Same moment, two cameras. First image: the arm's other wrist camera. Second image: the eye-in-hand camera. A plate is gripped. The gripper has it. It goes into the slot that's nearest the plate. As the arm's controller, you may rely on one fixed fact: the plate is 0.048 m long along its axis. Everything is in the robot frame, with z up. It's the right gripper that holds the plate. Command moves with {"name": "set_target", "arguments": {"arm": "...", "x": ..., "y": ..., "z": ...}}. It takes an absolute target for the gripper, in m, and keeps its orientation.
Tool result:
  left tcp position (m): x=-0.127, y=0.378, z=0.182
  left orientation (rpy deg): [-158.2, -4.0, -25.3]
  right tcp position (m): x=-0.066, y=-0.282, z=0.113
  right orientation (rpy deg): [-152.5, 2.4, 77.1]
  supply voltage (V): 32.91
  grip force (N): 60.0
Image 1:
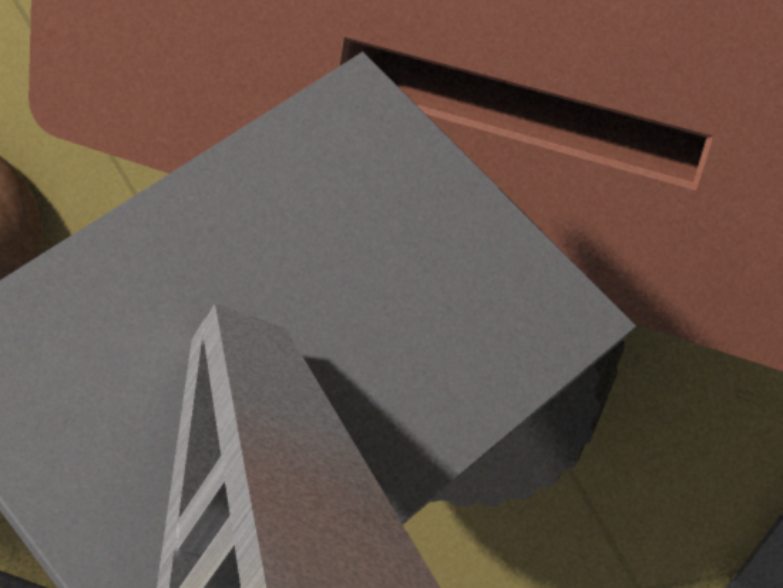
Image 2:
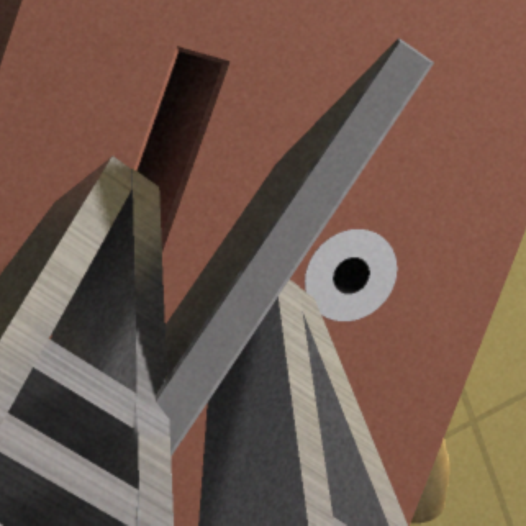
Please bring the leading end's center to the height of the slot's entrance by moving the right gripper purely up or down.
{"name": "set_target", "arguments": {"arm": "right", "x": -0.066, "y": -0.282, "z": 0.096}}
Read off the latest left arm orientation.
[-158.2, -4.0, -25.3]
